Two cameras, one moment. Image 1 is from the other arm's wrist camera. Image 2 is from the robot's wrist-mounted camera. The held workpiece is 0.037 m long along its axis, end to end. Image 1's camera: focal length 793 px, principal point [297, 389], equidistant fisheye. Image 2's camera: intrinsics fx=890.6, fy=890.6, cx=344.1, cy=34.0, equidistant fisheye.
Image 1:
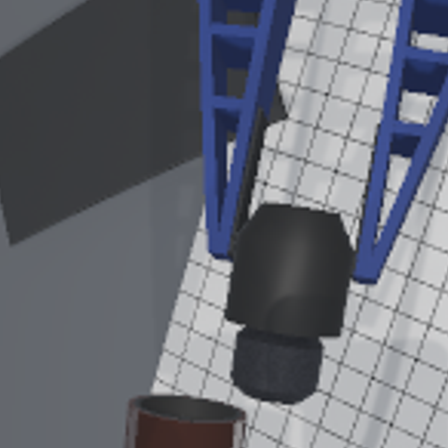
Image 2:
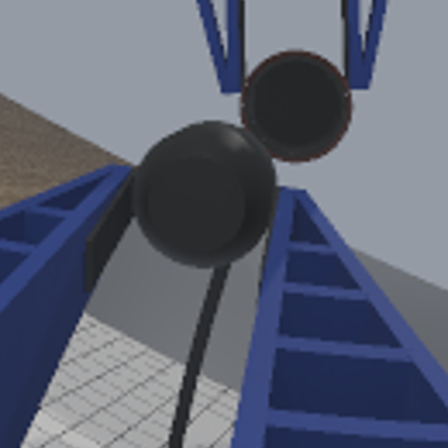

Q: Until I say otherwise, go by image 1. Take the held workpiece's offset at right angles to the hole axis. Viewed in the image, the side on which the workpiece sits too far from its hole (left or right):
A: Right
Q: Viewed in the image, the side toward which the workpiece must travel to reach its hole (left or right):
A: Left
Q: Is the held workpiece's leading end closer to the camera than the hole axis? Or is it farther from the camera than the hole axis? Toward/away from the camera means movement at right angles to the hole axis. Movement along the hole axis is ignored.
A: Farther
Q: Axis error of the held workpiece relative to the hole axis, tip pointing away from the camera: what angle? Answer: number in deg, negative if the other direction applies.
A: 1
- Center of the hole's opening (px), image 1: [187, 408]
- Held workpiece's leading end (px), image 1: [271, 396]
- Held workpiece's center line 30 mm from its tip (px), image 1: [295, 245]
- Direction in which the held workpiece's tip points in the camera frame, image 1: [-0.16, 0.97, 0.19]
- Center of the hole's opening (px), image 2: [296, 106]
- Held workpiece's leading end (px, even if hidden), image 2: [221, 175]
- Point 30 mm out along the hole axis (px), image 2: [296, 119]
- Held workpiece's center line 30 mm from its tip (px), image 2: [202, 198]
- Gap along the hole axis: 1.8 mm
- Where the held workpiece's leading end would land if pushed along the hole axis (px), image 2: [222, 174]
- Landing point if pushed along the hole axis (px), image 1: [270, 405]
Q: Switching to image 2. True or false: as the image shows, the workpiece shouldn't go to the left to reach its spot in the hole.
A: True
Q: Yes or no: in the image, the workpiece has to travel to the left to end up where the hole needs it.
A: No
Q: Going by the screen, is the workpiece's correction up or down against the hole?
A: The correction is up on the screen.
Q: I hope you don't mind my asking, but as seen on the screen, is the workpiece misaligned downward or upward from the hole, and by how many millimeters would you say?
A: Downward, 13.3 mm
